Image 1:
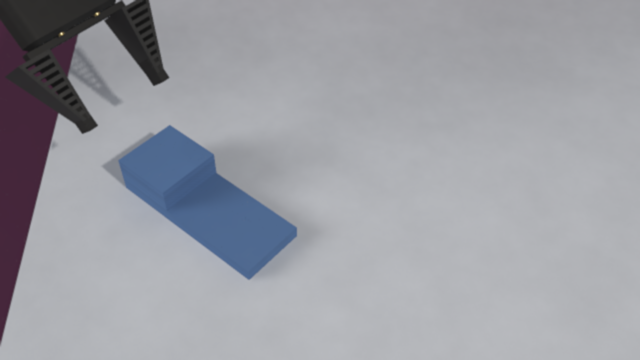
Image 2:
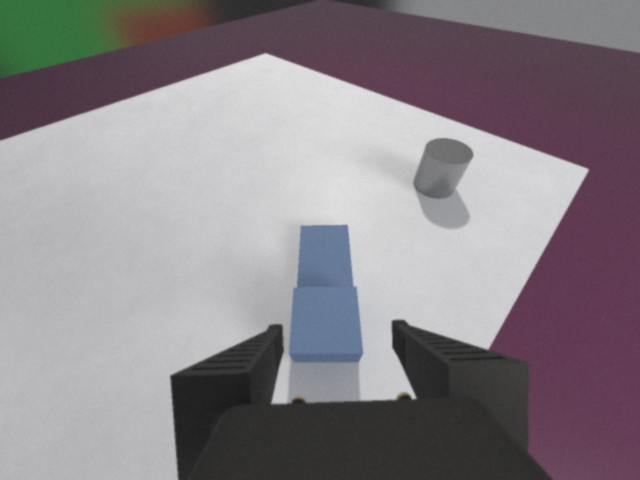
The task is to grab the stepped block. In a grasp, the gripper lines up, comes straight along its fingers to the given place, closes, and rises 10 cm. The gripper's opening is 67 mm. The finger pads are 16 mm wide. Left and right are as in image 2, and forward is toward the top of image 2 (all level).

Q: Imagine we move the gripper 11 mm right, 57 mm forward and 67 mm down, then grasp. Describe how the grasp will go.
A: A finger hits the stepped block on the way in.

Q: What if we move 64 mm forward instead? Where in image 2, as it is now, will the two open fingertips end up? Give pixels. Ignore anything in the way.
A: [290, 252] and [377, 249]

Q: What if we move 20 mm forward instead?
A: [286, 307] and [386, 303]
